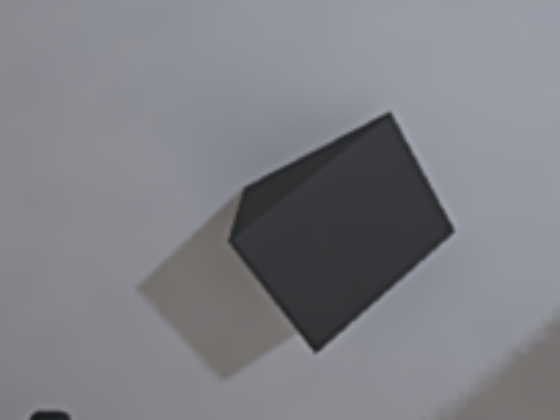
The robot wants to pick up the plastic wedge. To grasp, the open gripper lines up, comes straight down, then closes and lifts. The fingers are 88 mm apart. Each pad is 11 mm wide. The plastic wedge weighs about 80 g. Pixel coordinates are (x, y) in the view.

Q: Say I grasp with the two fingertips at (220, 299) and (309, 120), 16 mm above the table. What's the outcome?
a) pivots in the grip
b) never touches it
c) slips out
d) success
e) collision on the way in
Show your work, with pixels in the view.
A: Way in: clear.
The fingers overlap it by 25 mm from their tips.
They meet a corner or a slope.
That's too steep for friction to hold.
Answer: c
